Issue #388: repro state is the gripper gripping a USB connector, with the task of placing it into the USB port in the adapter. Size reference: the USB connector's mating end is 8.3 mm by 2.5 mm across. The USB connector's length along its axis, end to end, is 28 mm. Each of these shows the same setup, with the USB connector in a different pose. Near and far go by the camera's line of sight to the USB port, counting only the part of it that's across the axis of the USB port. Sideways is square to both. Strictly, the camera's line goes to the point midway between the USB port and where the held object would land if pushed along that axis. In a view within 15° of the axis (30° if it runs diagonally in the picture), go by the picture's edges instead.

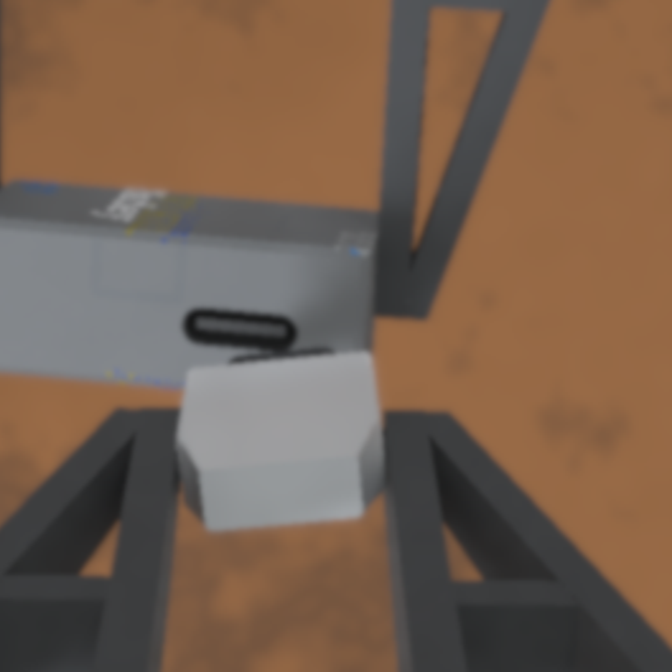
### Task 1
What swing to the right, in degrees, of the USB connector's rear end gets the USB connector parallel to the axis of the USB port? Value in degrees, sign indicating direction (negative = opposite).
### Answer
-5.8
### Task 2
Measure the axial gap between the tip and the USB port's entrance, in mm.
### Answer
4.8 mm

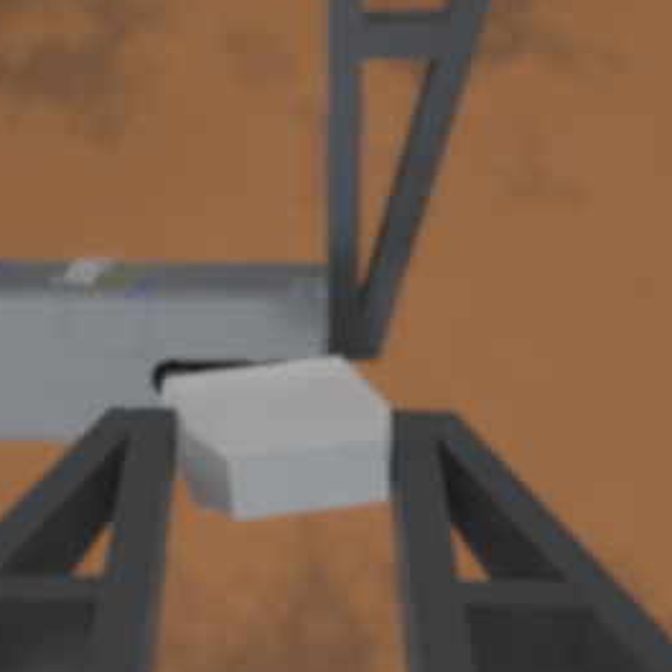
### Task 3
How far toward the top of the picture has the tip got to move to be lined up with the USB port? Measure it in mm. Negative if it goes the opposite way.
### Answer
-1.9
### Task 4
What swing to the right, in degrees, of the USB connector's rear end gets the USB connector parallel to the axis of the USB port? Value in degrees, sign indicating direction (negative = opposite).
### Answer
-9.5
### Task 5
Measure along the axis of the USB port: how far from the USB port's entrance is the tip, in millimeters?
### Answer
Unclear from nearly end-on: probably 2 to 19 mm. A side view would help.
